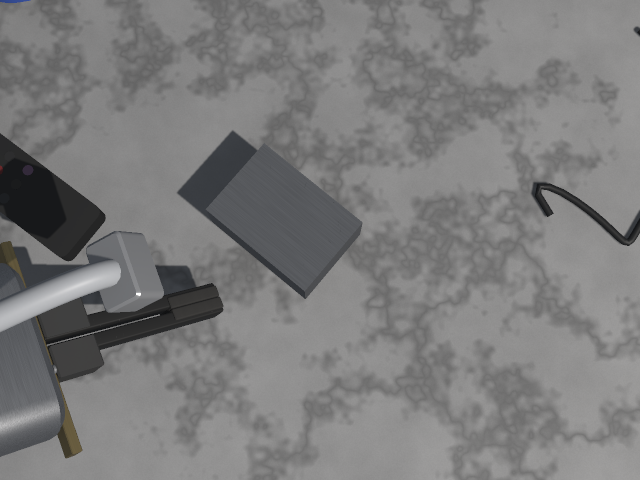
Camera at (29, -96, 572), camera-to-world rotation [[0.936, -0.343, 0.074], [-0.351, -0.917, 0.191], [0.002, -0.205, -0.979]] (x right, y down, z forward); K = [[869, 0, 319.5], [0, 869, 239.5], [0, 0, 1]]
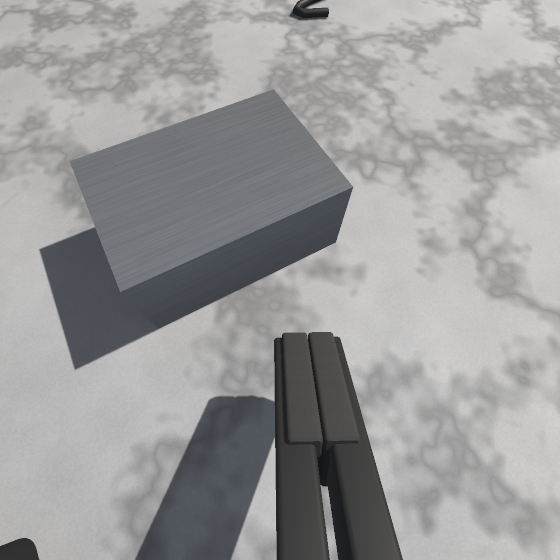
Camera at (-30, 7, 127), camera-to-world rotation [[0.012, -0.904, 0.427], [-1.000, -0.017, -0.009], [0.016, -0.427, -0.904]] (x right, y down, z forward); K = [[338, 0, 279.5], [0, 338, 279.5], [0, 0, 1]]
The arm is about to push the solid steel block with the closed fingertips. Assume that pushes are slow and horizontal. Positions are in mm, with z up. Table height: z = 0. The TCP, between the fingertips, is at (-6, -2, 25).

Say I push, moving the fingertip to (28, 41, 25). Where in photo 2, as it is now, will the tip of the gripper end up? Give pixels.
(180, 252)

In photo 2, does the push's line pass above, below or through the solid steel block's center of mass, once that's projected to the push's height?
Below it

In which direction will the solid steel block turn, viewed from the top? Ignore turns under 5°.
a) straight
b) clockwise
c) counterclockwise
b

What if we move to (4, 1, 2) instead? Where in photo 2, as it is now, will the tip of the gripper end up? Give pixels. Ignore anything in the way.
(293, 340)

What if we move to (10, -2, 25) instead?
(305, 305)

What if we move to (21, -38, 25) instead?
(412, 276)

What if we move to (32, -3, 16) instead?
(304, 258)
